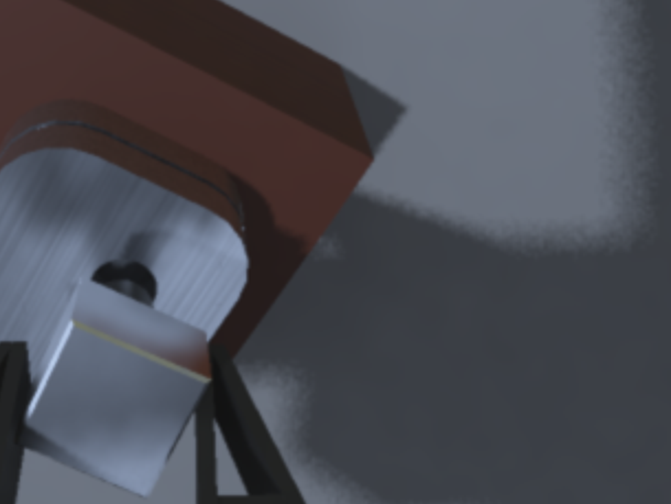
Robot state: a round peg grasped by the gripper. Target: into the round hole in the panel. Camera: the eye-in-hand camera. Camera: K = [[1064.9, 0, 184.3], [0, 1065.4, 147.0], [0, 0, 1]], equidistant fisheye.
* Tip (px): [121, 310]
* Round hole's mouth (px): [123, 288]
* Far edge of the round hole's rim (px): [121, 315]
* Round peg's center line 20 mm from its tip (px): [115, 362]
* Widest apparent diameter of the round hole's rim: 69 px
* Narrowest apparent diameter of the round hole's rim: 56 px
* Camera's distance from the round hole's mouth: 15.9 cm
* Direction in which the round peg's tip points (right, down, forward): [-0.02, -0.19, 0.98]
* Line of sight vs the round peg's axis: 20 deg
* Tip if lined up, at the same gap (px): [123, 293]
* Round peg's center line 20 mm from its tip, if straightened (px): [114, 396]
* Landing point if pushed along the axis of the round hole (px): [121, 305]
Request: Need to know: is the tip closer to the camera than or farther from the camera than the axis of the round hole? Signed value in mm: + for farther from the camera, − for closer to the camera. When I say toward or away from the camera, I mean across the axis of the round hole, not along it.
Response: 3
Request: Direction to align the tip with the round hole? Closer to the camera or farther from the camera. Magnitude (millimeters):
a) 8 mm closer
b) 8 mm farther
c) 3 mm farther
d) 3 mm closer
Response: d
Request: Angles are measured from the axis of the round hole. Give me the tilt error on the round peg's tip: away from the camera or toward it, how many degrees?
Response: Away from the camera, 15°
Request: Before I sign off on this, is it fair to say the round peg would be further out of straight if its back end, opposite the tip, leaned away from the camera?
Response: No
